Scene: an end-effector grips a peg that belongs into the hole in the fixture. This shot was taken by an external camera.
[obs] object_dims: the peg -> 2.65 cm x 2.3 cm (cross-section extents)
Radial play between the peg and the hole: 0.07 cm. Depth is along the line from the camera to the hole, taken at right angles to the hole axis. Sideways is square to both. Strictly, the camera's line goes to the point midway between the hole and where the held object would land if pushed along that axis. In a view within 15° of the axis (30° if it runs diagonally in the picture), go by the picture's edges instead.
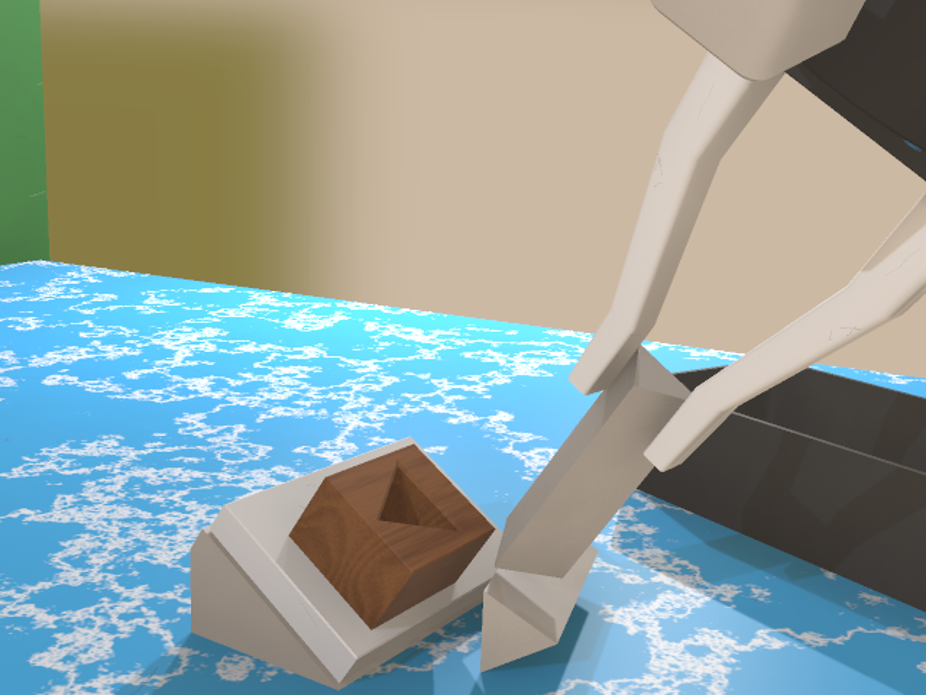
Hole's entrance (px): (413, 503)
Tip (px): (521, 554)

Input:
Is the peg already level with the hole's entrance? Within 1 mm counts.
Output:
Yes
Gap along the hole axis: 0.1 mm
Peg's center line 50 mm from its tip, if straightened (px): (607, 443)
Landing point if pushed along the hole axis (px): (521, 554)

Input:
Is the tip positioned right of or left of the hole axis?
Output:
Right

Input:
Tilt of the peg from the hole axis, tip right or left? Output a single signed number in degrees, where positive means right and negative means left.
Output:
0
